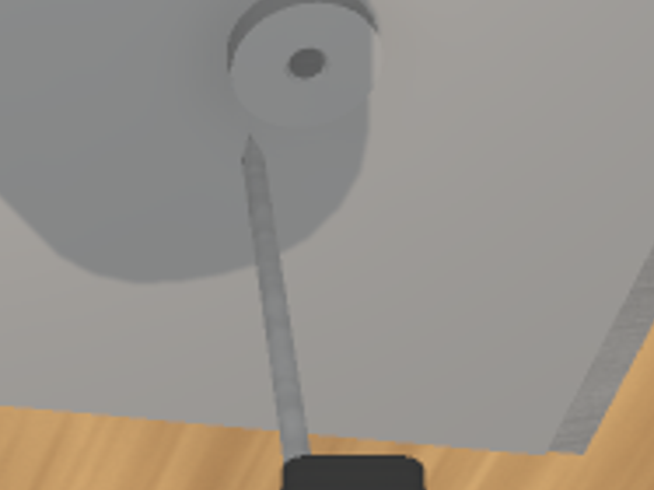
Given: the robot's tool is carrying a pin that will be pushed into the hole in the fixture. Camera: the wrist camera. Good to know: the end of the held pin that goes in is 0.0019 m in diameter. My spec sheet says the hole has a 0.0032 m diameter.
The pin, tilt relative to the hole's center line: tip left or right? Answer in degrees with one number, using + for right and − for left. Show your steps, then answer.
Tip at [249, 136]
30 mm back along its center line: [292, 424]
If it were straight, that would be at [312, 417]
The difference has a component of 21.4 px left
At about 14.88 px/mm, that's 21.4 / 14.88 = 1.4 mm
Its rear end leans asin(1.4 / 30) = 3° that way, so its tip points right
So: 3

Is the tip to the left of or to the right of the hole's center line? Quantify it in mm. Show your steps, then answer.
Tip at [249, 136], hole at [307, 66]
Gap along the axis ≈ 8.1 mm
Pushed straight in, it lands at [236, 77]
Its miss has a component of 71.5 px left
Scale that way ≈ 11.62 px/mm
Offset = 71.5 / 11.62 = 6.2 mm
So: left, 6.2 mm

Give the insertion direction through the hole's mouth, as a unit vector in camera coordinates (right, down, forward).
[-0.20, -0.48, 0.86]

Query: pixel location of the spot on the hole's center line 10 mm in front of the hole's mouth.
[328, 139]

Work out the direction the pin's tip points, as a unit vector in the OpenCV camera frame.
[-0.16, -0.49, 0.86]
